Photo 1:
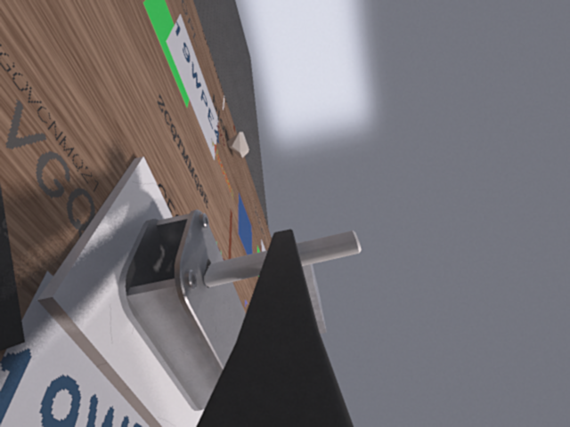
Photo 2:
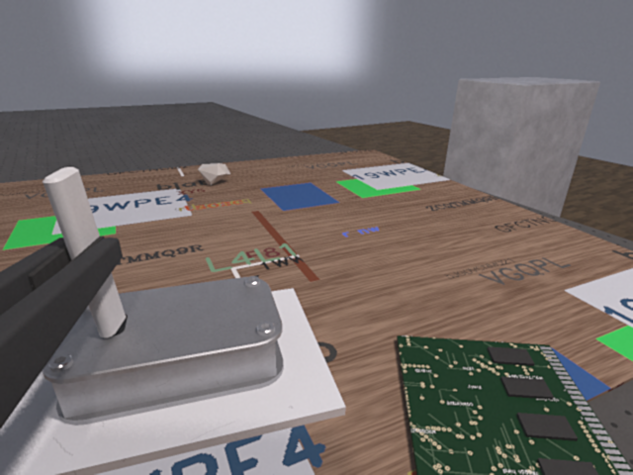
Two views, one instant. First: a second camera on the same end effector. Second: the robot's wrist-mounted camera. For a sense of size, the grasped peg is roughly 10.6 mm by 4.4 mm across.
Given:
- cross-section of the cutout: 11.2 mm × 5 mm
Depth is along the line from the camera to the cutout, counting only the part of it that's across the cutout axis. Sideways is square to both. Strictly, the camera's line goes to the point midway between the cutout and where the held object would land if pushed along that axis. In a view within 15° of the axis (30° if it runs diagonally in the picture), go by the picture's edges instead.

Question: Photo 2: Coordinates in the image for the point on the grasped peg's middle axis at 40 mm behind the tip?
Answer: (69, 199)
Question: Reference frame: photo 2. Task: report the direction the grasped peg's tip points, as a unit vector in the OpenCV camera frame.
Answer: [0.03, 0.88, 0.47]
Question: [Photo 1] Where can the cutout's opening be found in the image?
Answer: (208, 272)
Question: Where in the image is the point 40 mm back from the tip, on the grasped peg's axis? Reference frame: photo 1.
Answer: (335, 246)
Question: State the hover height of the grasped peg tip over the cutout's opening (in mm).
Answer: 0.3 mm
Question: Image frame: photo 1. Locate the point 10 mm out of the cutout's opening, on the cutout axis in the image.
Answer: (239, 266)
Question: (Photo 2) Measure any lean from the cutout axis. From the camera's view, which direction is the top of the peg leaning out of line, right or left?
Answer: Left
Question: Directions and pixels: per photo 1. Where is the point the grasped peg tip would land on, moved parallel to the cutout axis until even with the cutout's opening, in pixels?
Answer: (207, 275)
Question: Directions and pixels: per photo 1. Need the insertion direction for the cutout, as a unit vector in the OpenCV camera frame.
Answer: [-0.98, 0.20, 0.06]
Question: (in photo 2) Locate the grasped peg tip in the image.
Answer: (113, 327)
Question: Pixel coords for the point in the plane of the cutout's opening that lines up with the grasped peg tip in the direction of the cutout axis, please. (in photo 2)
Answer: (113, 328)
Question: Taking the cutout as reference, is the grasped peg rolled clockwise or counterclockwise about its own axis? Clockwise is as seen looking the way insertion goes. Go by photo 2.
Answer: clockwise
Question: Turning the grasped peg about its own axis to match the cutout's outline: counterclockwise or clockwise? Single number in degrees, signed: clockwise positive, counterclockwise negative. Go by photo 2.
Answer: -16
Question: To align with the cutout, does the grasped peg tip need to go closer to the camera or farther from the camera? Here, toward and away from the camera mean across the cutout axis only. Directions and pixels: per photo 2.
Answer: farther
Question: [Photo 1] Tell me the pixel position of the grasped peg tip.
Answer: (208, 275)
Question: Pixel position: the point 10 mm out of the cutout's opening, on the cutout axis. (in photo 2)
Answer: (109, 296)
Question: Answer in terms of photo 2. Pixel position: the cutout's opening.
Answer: (117, 324)
